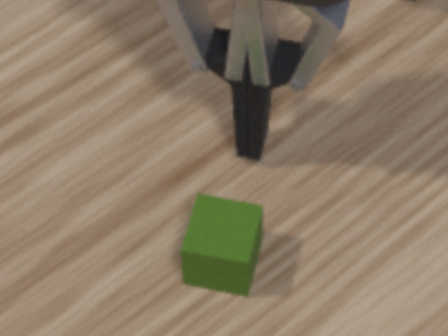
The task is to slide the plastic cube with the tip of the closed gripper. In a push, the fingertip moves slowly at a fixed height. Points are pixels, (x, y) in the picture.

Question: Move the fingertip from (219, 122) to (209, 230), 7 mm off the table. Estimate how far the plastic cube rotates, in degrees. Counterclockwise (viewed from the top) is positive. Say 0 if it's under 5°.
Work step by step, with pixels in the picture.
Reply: In the picture, it goes mostly down.
The center of mass is at (222, 245). Projected to the push's height, it's at (223, 253).
The push's line passes left of the center of mass.
Pushing down, left of the center of mass, turns it counterclockwise.
Answer: 9
